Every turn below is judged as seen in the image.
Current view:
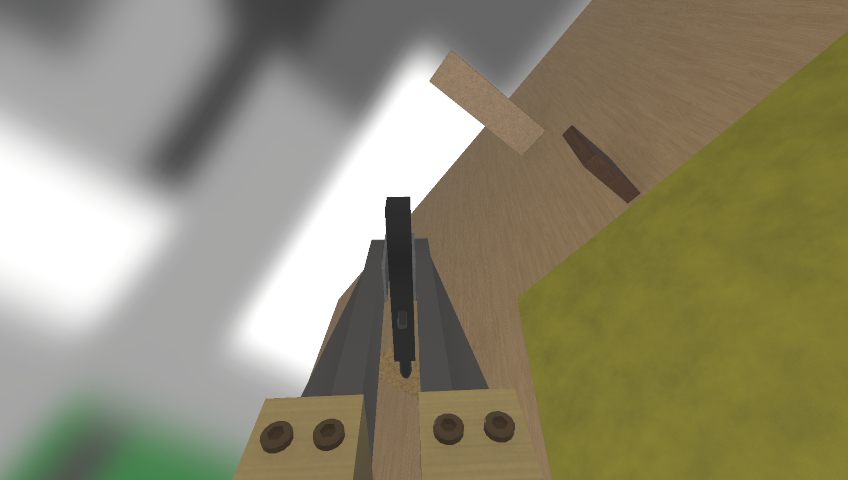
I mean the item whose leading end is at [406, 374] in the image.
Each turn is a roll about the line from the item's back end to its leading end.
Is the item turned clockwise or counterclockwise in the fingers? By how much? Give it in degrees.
0°
